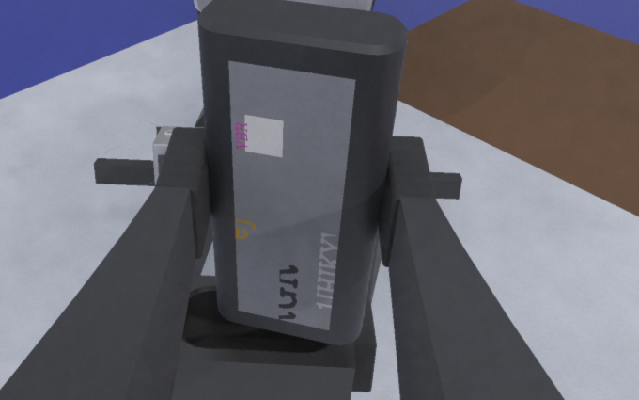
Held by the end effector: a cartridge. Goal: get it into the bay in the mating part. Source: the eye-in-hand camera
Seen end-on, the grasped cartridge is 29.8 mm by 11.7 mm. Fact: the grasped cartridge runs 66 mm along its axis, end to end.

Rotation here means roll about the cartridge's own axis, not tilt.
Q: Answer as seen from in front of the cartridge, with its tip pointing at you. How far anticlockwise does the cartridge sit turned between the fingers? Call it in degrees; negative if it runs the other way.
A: 12
